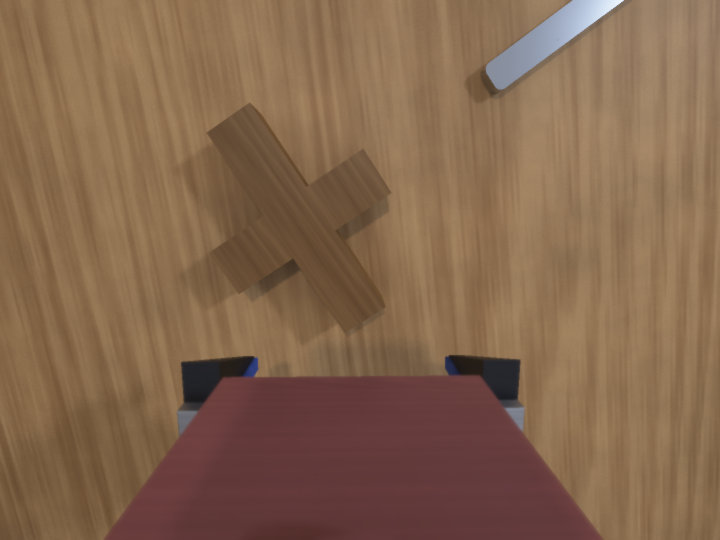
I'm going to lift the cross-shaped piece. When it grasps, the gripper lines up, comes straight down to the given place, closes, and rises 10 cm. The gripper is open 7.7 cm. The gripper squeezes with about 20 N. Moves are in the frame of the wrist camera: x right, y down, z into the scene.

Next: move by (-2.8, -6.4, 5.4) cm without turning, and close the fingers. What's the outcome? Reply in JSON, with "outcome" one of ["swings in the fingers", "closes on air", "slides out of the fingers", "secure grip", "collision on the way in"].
{"outcome": "secure grip"}

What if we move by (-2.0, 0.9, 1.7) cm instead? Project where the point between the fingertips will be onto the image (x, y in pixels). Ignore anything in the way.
(308, 373)

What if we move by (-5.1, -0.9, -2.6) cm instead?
(205, 353)
